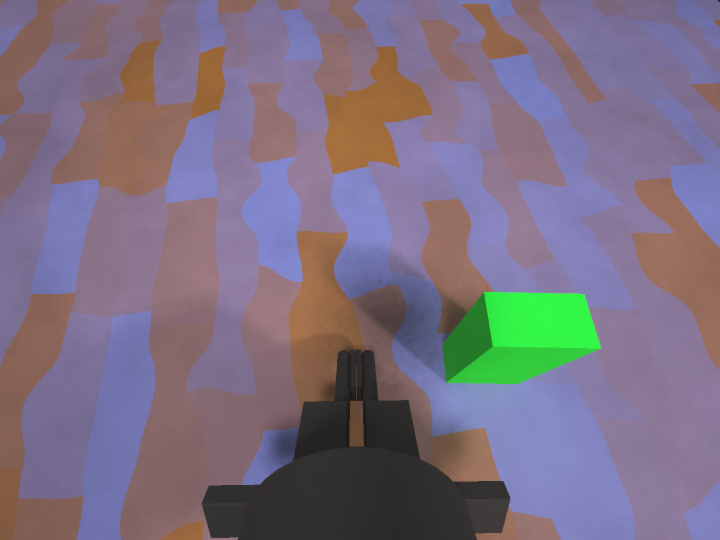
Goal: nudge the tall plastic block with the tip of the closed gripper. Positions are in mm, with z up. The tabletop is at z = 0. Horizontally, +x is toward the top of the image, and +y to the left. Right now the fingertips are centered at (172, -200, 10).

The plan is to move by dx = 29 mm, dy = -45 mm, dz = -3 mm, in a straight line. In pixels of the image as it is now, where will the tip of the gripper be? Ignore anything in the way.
(440, 304)

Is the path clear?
No

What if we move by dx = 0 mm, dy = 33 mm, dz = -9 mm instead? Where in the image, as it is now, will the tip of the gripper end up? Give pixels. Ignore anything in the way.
(290, 360)
